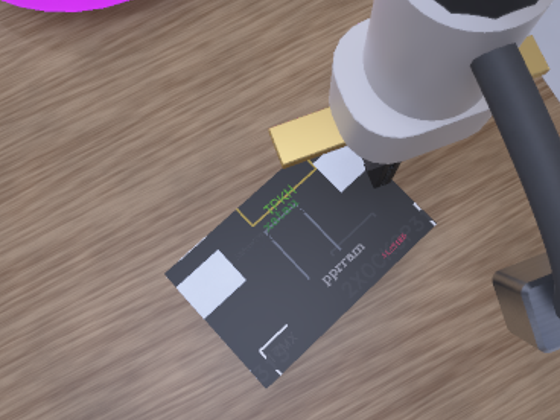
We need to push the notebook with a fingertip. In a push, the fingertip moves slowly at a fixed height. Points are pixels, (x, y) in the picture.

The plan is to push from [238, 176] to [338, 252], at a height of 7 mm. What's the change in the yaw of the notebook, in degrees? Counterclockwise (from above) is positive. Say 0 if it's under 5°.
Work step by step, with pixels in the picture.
In the picture, it goes mostly right.
The center of mass is at [301, 250].
The push's line passes above the center of mass.
Pushing right, above the center of mass, turns it clockwise.
Answer: -28
